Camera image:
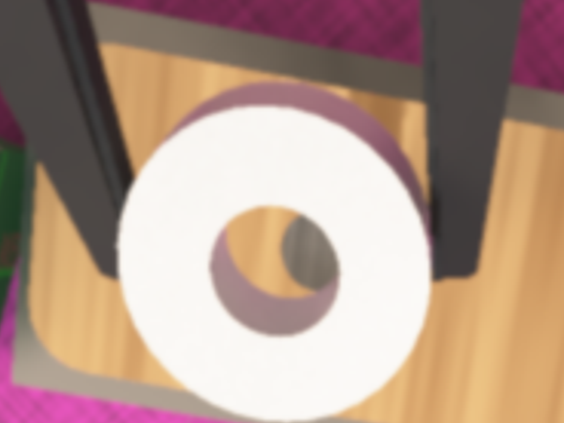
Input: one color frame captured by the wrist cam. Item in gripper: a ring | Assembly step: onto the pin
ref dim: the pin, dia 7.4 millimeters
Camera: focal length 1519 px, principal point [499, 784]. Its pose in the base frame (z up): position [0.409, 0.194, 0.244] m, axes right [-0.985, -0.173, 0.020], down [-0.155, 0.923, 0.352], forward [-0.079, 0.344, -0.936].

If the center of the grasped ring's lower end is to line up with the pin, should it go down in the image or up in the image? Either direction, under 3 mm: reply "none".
none

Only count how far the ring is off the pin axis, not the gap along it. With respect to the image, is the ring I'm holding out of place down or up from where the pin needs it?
up

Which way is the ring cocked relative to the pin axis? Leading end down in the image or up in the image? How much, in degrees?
14° up

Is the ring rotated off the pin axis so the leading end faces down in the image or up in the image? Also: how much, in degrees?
14° up

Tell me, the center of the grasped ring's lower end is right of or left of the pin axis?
left

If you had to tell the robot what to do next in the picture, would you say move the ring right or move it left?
I'd say move it right.

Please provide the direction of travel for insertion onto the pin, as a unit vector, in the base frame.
[0.00, 0.00, -1.00]

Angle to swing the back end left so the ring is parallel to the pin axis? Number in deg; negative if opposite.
0
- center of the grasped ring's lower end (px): [287, 236]
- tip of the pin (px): [319, 251]
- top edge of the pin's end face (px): [317, 209]
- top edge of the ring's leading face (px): [276, 80]
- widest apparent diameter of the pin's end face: 83 px
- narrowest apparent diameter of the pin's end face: 77 px
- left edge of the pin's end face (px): [280, 251]
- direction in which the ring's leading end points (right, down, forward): [-0.02, -0.57, 0.82]
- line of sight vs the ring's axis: 16°

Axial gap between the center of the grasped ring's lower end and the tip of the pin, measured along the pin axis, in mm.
Hard to tell from nearly end-on: roughly 4 to 20 mm. A side view would help.
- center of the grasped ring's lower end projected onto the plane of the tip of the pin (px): [299, 234]
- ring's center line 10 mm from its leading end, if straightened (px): [274, 237]
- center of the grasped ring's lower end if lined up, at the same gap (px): [309, 254]
